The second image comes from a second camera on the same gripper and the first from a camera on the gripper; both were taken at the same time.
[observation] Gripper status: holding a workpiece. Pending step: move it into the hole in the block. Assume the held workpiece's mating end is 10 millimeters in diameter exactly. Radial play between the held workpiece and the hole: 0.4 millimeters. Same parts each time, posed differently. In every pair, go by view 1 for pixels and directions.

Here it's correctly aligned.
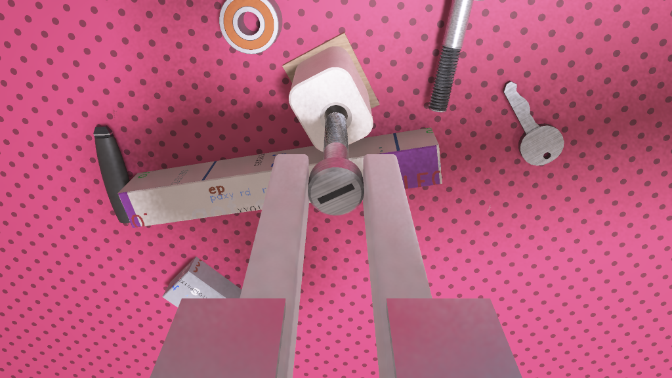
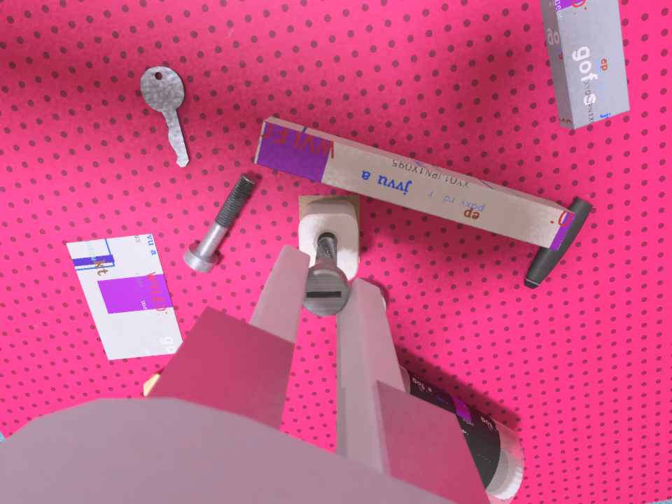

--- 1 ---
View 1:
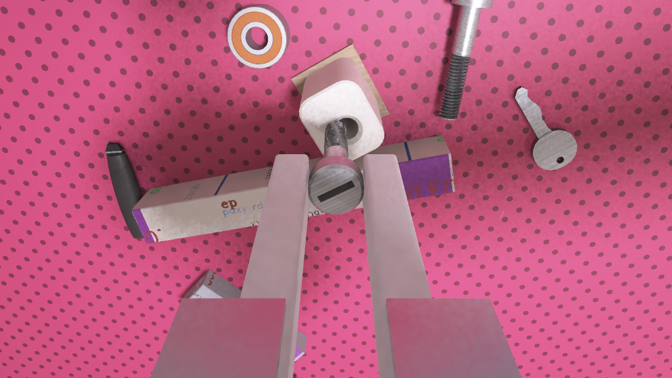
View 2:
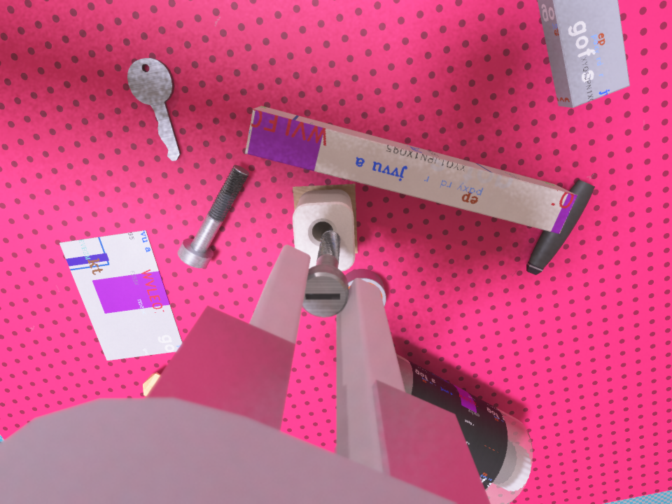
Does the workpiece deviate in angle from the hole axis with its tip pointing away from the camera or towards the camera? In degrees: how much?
away, 5°
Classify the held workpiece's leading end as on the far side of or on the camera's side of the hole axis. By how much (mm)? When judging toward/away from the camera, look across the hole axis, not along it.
camera's side, 0.8 mm
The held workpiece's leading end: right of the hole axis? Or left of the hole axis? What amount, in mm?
left, 5.1 mm
